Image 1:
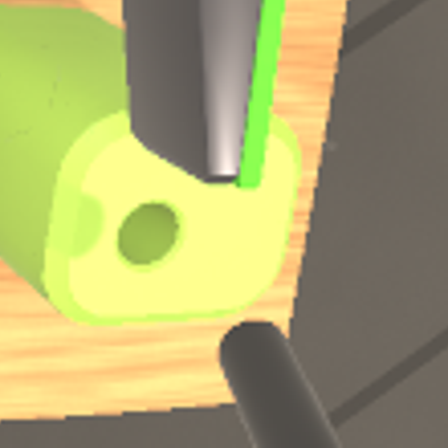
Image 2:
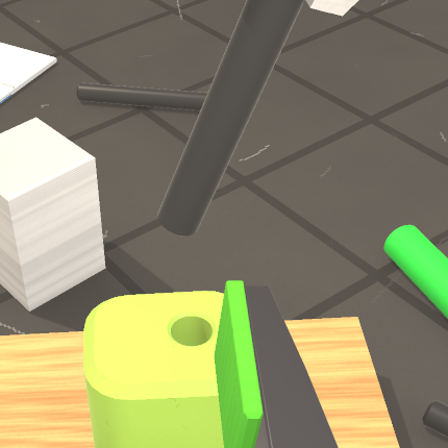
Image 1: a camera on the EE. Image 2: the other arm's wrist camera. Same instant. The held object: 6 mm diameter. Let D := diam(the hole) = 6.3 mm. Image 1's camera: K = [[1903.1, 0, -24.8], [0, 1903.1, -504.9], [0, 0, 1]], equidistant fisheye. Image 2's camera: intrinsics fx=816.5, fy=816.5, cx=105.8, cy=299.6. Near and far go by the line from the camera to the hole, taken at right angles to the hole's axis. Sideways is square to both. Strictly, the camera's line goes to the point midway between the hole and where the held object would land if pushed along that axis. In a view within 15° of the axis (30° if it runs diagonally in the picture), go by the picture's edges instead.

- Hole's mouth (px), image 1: (150, 236)
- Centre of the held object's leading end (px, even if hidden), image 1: (251, 348)
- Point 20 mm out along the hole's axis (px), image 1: (263, 318)
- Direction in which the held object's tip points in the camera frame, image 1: [-0.04, 0.03, 1.00]
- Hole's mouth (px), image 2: (191, 328)
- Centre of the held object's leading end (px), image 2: (176, 225)
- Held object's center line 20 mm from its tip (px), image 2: (230, 102)
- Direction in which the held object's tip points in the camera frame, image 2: [-0.28, 0.70, 0.66]
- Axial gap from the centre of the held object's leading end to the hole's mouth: 16.5 mm
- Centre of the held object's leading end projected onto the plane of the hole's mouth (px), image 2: (177, 308)
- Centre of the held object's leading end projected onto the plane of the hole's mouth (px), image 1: (160, 278)
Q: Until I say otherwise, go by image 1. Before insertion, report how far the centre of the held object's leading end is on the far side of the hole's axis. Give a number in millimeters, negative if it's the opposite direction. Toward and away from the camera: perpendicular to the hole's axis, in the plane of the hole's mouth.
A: 4.0
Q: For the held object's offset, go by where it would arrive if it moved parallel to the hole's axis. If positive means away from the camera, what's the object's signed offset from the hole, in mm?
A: +4.0 mm
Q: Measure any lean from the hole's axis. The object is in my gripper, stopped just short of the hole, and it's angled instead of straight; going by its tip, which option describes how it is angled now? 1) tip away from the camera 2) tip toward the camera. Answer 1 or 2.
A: 1
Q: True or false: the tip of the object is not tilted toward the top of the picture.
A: False
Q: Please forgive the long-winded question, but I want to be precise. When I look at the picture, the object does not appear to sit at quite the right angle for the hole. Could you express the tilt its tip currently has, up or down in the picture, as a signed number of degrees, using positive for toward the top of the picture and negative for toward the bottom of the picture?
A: +11.6°
